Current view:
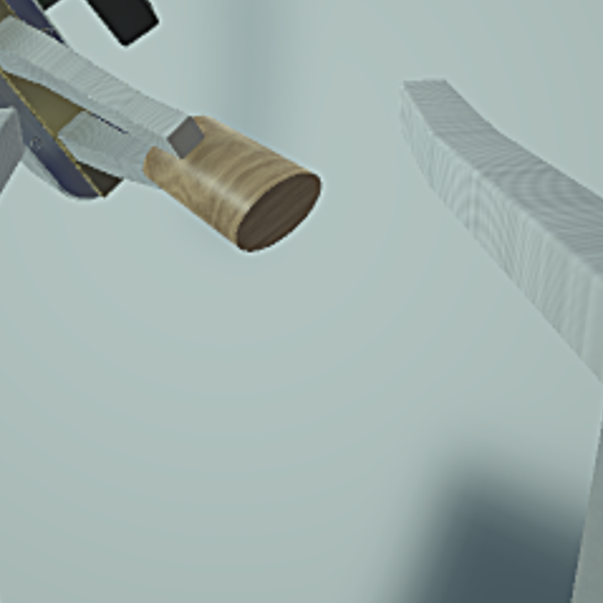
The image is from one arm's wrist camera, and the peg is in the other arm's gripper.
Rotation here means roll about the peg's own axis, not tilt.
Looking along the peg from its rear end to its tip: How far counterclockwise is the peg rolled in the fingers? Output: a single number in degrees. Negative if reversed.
5
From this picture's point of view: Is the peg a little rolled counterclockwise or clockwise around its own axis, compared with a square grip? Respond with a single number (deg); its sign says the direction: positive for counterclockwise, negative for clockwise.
-5
